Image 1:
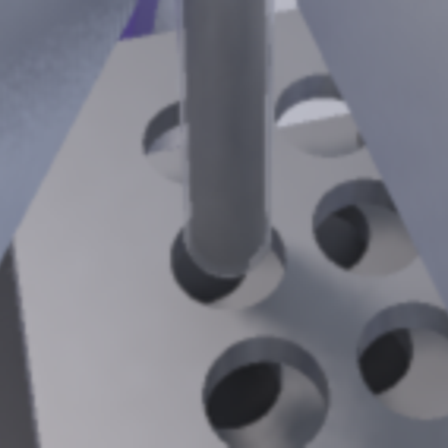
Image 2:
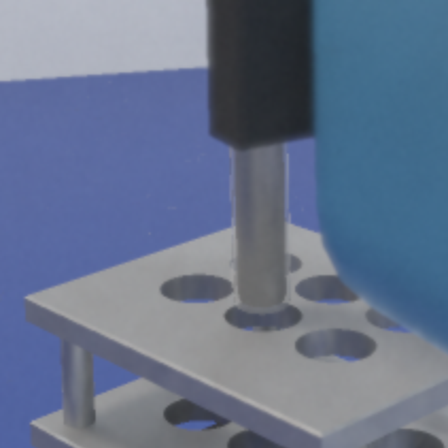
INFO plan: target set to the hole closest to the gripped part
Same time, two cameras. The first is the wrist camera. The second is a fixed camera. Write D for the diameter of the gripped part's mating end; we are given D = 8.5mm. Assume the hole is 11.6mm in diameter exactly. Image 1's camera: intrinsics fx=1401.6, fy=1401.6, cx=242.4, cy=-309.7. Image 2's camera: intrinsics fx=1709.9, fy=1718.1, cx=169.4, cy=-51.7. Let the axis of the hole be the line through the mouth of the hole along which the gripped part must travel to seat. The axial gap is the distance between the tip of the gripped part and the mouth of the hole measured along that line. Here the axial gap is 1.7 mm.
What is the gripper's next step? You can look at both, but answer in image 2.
It's lined up and straight, so push it straight in.
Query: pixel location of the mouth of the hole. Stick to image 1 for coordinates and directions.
[228, 256]
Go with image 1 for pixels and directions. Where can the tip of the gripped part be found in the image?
[228, 243]
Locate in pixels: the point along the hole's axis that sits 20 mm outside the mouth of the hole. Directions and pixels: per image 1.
[226, 120]
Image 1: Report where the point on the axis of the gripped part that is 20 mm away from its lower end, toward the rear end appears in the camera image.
[226, 104]
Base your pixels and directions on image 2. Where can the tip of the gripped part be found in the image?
[262, 303]
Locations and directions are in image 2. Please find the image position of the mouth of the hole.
[263, 315]
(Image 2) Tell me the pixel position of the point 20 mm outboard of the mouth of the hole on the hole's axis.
[261, 186]
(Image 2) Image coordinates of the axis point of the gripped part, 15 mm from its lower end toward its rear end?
[260, 206]
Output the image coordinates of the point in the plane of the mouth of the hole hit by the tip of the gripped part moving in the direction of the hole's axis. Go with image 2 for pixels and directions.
[262, 314]
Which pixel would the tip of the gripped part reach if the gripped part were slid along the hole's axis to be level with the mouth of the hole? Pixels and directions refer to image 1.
[228, 253]
